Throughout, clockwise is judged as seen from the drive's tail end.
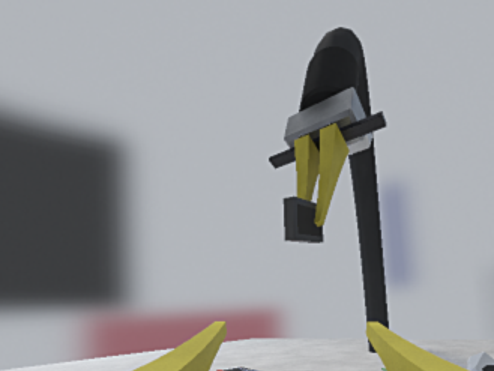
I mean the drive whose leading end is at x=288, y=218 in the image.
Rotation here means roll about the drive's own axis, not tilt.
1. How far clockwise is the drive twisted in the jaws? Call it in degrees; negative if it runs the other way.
-6
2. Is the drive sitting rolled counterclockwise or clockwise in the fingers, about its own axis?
counterclockwise
